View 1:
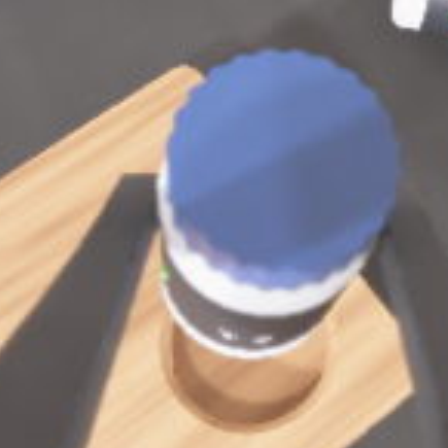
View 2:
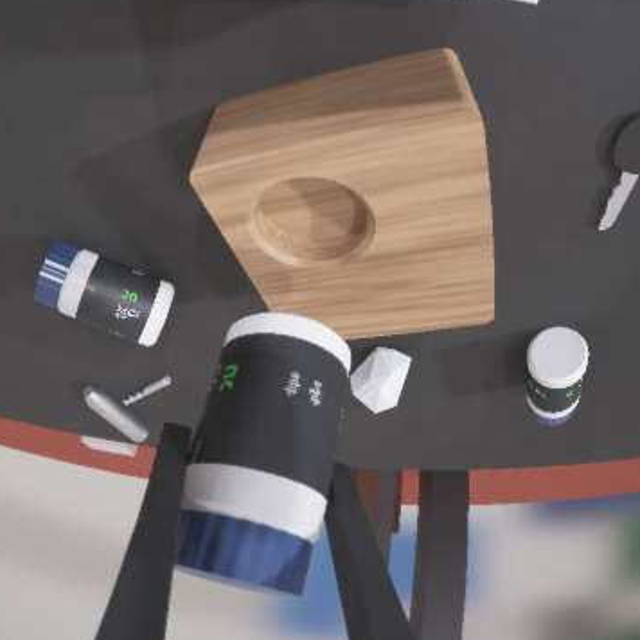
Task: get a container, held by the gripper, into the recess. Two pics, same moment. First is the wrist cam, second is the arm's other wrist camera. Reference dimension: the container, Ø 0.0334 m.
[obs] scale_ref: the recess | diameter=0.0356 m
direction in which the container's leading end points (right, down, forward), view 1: [-0.16, 0.35, 0.92]
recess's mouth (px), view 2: (310, 226)
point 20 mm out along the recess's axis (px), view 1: (249, 323)
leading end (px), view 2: (289, 345)
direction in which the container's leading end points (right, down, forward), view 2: [0.25, -0.73, 0.63]
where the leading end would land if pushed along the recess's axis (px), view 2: (303, 240)
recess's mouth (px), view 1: (249, 341)
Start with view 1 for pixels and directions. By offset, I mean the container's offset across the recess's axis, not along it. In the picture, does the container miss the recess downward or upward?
It misses upward in the picture.
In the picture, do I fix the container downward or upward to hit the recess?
Fix it downward in the picture.
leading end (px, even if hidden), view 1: (250, 269)
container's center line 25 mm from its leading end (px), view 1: (261, 233)
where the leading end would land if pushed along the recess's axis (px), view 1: (251, 312)
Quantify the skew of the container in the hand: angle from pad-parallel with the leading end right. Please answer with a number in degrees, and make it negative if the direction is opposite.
-4.5
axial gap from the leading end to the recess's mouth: 38 mm
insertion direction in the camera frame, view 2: [0.18, -0.76, 0.63]
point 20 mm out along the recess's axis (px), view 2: (305, 278)
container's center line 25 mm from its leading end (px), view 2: (269, 430)
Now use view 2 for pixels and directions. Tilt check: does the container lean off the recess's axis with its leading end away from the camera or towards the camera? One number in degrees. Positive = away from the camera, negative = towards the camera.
1.4
